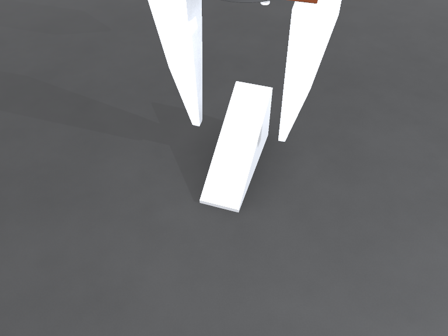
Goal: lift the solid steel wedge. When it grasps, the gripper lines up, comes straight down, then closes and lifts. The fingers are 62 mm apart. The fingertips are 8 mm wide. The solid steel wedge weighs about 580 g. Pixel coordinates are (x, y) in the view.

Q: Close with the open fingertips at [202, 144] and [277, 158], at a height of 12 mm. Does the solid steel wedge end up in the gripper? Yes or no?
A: Yes
